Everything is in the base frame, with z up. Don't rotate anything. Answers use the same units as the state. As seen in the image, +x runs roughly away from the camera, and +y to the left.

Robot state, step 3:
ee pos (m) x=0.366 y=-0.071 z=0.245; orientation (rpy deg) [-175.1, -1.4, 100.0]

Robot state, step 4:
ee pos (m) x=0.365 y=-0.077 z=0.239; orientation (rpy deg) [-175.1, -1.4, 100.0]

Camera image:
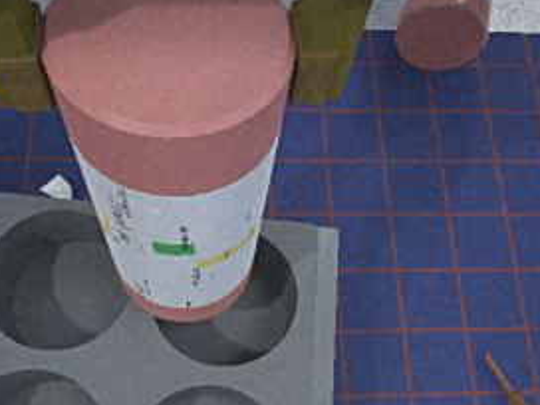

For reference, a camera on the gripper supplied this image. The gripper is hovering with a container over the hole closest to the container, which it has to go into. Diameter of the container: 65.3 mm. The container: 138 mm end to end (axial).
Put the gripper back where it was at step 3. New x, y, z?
x=0.366 y=-0.071 z=0.245
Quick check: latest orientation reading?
[-175.1, -1.4, 100.0]
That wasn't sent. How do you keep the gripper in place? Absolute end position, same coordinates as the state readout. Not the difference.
x=0.365 y=-0.077 z=0.239
